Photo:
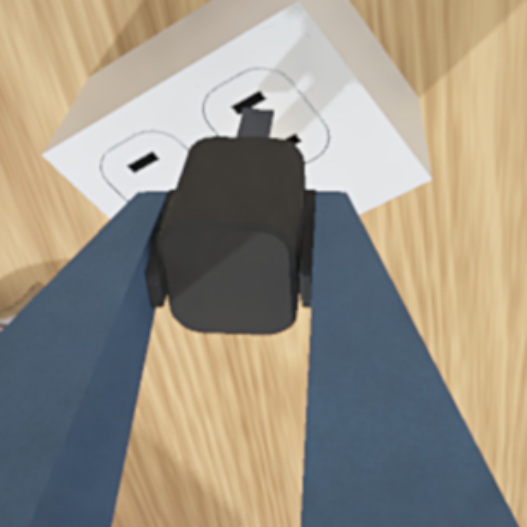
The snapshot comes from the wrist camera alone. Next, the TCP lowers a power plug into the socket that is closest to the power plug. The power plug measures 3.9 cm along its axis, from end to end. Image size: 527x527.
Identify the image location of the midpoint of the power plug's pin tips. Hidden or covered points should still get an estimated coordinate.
(260, 135)

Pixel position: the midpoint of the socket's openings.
(266, 124)

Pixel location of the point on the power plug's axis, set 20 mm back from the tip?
(246, 202)

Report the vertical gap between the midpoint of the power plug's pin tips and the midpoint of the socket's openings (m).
0.0023 m

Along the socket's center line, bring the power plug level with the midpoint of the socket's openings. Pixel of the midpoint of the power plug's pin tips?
(261, 129)

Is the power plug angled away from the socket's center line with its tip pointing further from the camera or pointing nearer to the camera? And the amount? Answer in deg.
Nearer, 2°

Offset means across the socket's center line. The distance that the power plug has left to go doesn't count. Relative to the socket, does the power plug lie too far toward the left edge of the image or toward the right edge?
It lies too far toward the left edge.

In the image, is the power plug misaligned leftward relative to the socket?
Yes

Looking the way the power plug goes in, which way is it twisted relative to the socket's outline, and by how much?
Clockwise, 33°

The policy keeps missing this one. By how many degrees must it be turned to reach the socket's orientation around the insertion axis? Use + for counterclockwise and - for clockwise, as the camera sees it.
33°

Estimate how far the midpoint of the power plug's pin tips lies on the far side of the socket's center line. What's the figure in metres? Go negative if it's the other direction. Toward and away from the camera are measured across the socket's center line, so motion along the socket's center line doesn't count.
0.0014

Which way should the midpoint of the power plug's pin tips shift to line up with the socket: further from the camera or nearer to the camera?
Nearer
